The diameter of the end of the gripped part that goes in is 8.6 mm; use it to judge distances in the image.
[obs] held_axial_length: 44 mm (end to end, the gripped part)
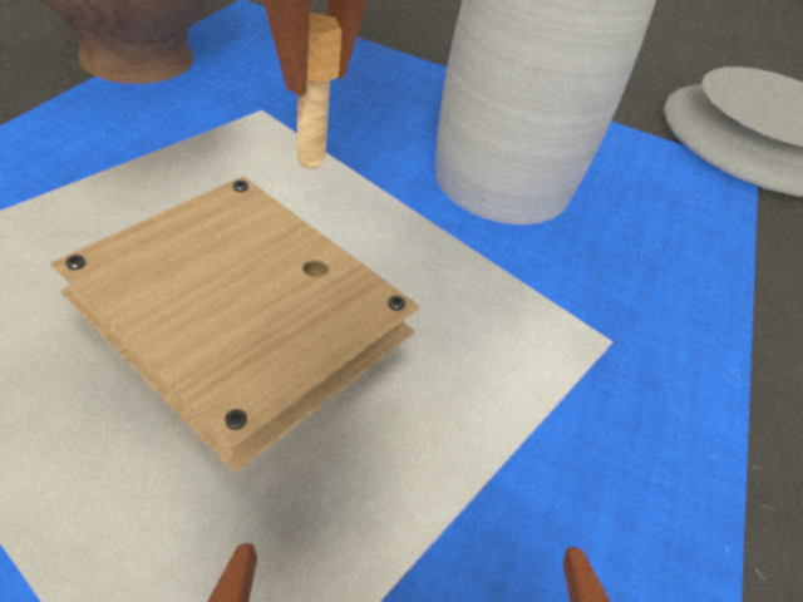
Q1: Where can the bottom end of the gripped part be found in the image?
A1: (310, 166)

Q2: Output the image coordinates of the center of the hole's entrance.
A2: (315, 267)

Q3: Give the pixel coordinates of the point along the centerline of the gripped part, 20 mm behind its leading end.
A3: (312, 107)

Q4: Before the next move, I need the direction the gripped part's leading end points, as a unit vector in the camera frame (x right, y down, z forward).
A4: [-0.13, 0.69, 0.71]

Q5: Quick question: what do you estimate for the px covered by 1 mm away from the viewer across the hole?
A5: 2.0

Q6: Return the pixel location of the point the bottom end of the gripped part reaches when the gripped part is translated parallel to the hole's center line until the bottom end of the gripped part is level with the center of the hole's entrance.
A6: (307, 252)

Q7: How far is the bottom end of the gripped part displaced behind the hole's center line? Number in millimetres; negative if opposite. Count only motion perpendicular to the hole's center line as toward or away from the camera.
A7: 7

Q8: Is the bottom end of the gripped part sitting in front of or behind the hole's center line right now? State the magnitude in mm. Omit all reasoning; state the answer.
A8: 7 mm behind

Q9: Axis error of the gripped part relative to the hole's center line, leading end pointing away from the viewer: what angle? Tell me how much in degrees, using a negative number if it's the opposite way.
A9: 0.0
